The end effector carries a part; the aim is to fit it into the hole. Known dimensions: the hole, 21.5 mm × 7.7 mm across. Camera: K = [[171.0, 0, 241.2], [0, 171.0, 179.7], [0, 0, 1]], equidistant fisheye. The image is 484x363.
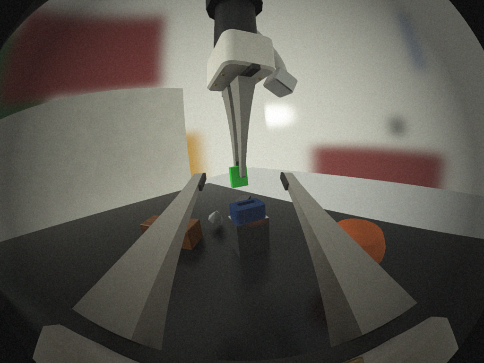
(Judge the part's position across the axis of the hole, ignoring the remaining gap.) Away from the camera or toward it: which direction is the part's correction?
Toward the camera.
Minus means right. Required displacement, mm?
-6.0 mm
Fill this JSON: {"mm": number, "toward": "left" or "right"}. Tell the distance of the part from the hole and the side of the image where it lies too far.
{"mm": 6.0, "toward": "left"}
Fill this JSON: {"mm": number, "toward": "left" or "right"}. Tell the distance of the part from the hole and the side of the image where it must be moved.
{"mm": 6.0, "toward": "right"}
